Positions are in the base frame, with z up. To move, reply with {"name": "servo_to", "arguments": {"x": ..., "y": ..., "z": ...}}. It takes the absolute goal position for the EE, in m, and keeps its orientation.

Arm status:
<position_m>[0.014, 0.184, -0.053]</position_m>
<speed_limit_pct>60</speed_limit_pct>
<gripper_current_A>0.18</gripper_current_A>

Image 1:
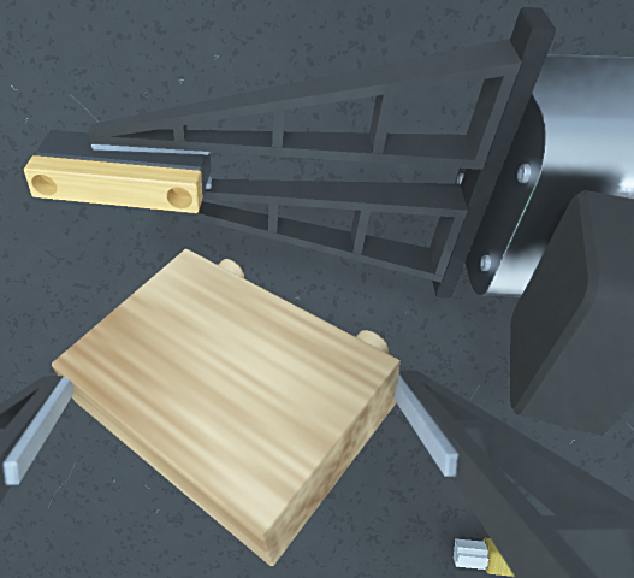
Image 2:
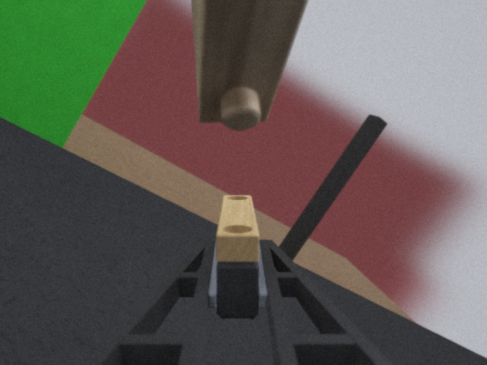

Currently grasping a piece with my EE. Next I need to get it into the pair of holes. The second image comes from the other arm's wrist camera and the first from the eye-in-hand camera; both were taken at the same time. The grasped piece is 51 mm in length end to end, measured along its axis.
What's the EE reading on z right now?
-0.053
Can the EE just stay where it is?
{"name": "servo_to", "arguments": {"x": 0.014, "y": 0.184, "z": -0.053}}
